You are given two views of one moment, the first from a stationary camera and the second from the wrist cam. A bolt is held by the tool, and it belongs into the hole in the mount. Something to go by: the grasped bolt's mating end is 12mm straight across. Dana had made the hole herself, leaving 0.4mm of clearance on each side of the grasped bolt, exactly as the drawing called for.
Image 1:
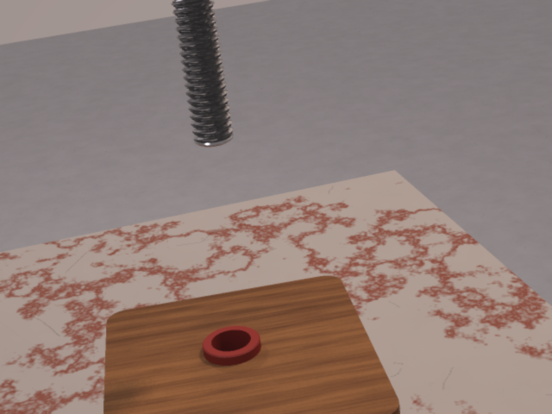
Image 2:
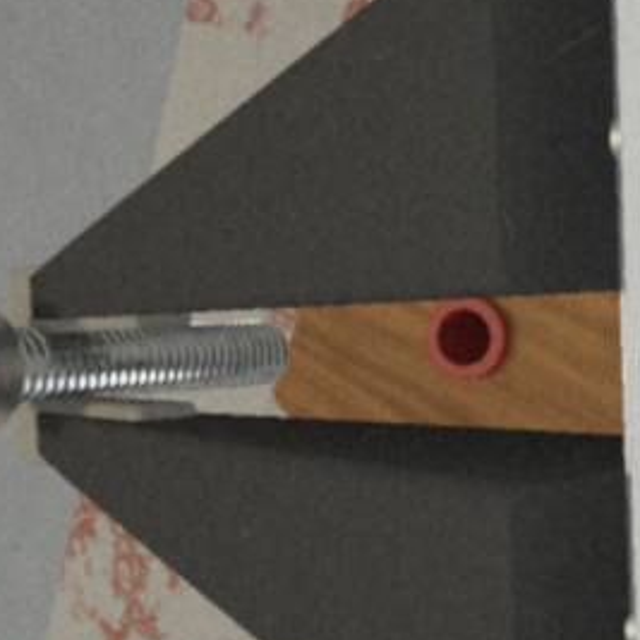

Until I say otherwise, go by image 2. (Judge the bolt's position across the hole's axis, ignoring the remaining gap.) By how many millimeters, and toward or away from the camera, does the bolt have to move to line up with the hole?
4.5 mm toward the camera.
